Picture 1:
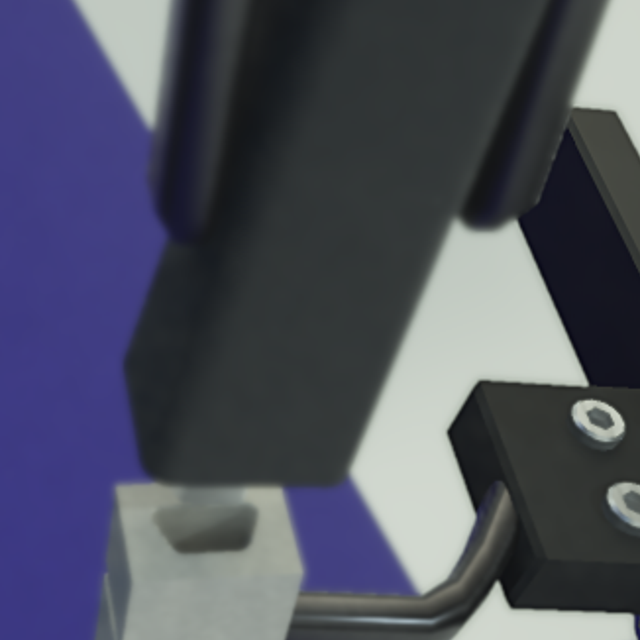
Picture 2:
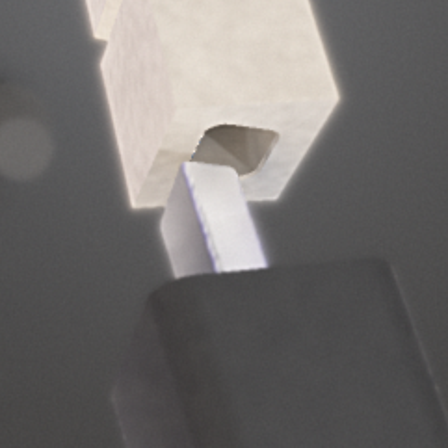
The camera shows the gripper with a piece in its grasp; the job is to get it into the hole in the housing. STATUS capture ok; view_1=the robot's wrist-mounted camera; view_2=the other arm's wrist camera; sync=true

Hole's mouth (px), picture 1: [207, 528]
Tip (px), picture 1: [206, 486]
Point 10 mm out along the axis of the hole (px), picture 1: [230, 418]
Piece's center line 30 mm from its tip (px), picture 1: [356, 97]
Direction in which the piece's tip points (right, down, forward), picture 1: [-0.10, 0.65, 0.75]
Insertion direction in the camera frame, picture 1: [0.00, 0.68, 0.74]
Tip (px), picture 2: [197, 191]
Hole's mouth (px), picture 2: [230, 157]
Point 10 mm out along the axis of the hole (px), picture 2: [289, 378]
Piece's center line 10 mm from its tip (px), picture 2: [270, 410]
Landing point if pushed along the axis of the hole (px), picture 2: [189, 158]
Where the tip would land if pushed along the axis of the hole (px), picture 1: [203, 502]
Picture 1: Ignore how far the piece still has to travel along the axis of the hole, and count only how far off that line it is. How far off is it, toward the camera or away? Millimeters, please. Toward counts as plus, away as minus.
-1.8 mm
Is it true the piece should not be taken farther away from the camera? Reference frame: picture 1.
Yes
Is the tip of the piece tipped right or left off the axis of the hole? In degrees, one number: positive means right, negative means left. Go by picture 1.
-6
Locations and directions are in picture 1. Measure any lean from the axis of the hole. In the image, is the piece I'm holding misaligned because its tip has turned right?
No
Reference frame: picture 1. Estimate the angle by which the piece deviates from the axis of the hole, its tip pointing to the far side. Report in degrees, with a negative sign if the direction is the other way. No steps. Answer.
0
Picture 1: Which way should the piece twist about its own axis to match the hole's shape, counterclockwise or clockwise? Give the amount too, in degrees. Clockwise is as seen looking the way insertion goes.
0°
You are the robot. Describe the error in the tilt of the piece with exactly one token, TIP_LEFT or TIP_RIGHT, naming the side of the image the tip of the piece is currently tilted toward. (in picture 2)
TIP_LEFT
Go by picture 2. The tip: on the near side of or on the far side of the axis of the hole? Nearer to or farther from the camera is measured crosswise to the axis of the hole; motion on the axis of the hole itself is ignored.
Near side
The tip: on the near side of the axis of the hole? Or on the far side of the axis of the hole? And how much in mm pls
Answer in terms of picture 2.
Near side, 0.7 mm
